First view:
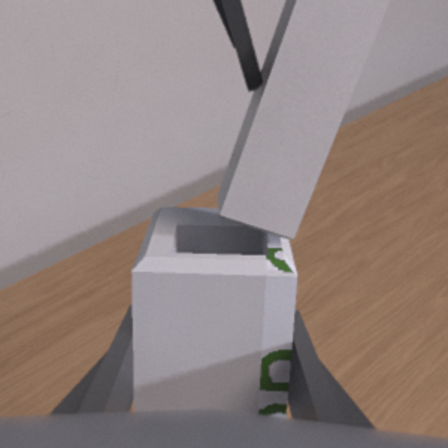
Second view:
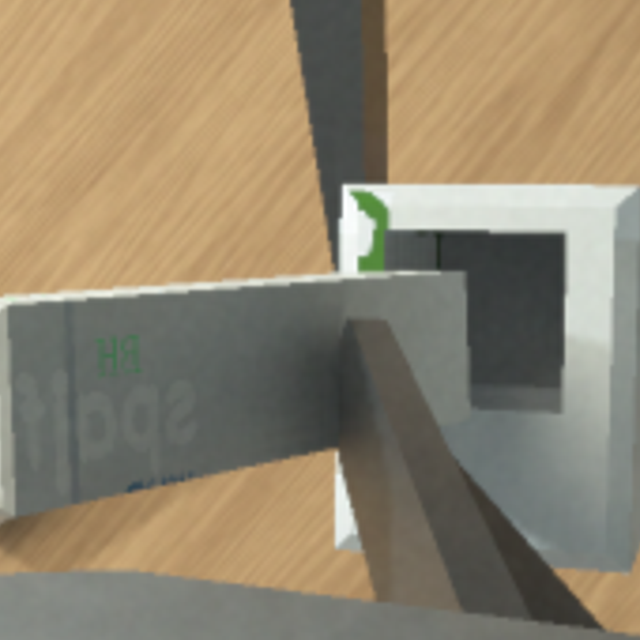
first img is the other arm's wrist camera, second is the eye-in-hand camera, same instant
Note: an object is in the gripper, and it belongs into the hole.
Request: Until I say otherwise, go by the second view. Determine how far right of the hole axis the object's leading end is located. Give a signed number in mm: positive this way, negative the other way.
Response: -6

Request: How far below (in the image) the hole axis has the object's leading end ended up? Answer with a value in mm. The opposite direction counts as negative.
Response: 2

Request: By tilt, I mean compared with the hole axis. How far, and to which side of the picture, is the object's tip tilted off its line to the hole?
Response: 17.4° to the right

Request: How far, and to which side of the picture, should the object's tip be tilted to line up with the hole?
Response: 17.4° to the left

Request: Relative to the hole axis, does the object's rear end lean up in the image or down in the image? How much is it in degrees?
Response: down, 1.3°

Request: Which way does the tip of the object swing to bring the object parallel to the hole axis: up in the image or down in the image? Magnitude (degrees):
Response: down, 1.3°

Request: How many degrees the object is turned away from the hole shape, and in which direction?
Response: 3.1° counterclockwise

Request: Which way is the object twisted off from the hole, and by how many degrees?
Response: Counterclockwise, 3.1°

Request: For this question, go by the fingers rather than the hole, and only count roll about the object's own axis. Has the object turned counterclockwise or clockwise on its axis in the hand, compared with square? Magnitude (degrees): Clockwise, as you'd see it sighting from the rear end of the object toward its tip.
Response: counterclockwise, 5.3°
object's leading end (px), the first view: [252, 219]
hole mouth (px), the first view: [220, 239]
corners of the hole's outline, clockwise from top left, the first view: [177, 224], [264, 227], [268, 255], [170, 252]
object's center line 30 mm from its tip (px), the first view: [312, 59]
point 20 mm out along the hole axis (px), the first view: [223, 130]
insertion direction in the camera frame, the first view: [0.00, 0.92, 0.38]
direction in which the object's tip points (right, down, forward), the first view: [-0.30, 0.88, 0.36]
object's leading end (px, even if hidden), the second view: [403, 344]
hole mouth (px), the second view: [471, 319]
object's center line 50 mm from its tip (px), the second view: [84, 387]
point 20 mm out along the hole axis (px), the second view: [436, 328]
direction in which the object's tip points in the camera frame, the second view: [0.65, -0.04, 0.76]
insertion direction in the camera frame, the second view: [0.39, -0.03, 0.92]
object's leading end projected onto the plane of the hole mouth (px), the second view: [409, 342]
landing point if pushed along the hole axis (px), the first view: [251, 236]

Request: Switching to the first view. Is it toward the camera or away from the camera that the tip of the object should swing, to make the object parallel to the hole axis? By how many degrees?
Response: away, 2.0°

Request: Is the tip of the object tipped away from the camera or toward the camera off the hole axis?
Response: toward
